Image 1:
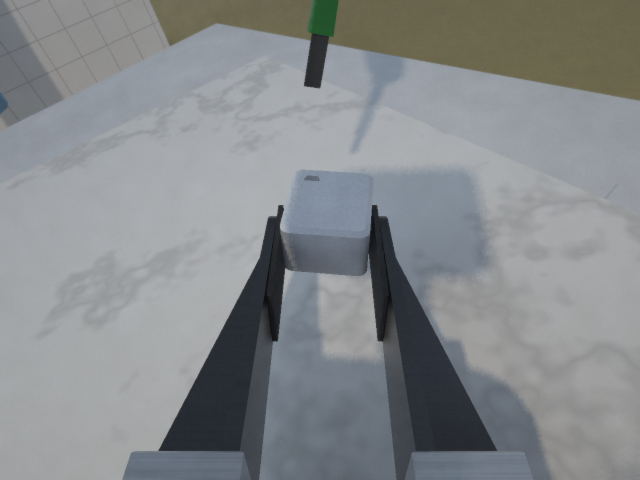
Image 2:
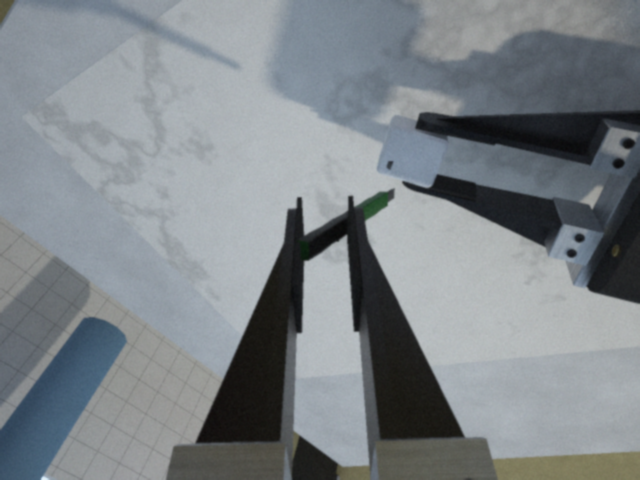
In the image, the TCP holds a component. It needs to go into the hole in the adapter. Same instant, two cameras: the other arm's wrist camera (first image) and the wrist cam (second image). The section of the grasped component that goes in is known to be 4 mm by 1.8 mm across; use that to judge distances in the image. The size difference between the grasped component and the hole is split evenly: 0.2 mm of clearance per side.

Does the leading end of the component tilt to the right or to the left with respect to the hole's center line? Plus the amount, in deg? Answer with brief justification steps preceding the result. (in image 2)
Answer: Leading end at (392, 193)
50 mm back along its center line: (341, 225)
If it were straight, that would be at (383, 268)
The difference has a component of 46.5 px to the left
At about 3.42 px/mm, that's 46.5 / 3.42 = 13.6 mm
Its back end leans asin(13.6 / 50) = 16° that way, so its leading end points to the right
Answer: right, 16°
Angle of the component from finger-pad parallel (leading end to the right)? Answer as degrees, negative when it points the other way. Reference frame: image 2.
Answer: 25
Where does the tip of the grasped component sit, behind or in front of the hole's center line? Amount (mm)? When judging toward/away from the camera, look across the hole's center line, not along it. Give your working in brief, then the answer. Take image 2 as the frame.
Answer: Image 2: leading end at (392, 193), hole at (389, 164)
Image 1: leading end at (311, 86), hole at (312, 178)
Let g be the gap along the axis, d the offset away from image 2's camera, and s the offset to the right in image 2
s ≈ 2.7 mm
In image 2 it looks 10.4 mm out along the axis: 0.39 g + 0.92 d - 0.02 s = 10.4
In image 1 it looks 21.0 mm out along the axis: 0.79 g - 0.02 d - 0.61 s = 21.0
Solving: g = 28.6 mm, d = -0.8 mm
Answer: in front, 0.8 mm
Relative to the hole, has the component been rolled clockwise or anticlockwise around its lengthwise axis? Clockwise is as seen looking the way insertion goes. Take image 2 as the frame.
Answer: anticlockwise
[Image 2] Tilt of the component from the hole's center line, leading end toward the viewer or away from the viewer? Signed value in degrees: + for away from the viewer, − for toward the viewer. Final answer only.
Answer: 13
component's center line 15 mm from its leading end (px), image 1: (322, 15)
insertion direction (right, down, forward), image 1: [0.01, 0.69, 0.72]
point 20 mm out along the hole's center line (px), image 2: (386, 184)
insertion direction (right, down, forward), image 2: [0.17, -0.53, 0.83]
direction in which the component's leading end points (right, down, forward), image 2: [0.42, -0.29, 0.86]
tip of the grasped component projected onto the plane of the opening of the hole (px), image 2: (395, 164)
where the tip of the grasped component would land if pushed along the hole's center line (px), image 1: (315, 184)
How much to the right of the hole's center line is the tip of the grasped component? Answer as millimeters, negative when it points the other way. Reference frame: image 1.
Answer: 0.8
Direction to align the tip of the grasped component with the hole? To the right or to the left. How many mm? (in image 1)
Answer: left, 0.8 mm
